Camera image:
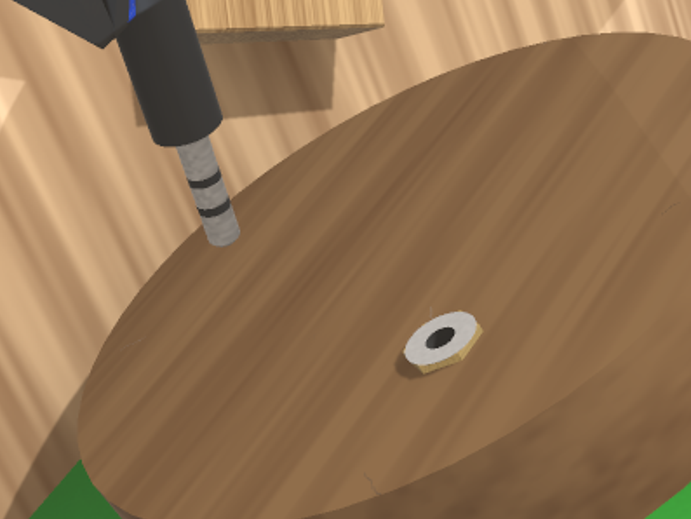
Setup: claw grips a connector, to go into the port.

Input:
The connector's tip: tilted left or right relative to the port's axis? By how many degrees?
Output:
14° left

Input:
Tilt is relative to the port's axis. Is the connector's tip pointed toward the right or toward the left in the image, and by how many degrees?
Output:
Toward the left, 14°

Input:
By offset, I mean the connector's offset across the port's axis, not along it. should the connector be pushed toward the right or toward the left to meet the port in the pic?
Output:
toward the right

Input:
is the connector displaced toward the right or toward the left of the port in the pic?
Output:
toward the left

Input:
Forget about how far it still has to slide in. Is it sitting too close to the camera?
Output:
Yes

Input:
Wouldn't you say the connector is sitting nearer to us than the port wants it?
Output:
Yes

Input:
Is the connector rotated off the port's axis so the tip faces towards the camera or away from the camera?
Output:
Away

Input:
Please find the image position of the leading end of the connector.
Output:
(225, 240)

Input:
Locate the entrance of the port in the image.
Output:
(440, 338)

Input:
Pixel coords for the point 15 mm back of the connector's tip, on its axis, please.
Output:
(184, 118)

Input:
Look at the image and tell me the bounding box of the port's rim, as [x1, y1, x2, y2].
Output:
[425, 327, 455, 349]

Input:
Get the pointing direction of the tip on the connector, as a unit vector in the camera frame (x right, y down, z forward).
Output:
[0.29, 0.75, 0.59]

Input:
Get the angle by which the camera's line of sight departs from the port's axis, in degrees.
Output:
58

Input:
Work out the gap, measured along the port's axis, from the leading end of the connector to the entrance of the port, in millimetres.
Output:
25.5

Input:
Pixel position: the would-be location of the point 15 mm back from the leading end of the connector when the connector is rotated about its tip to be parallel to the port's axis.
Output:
(148, 126)

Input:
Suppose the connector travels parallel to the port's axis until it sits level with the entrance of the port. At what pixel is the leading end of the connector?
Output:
(339, 408)
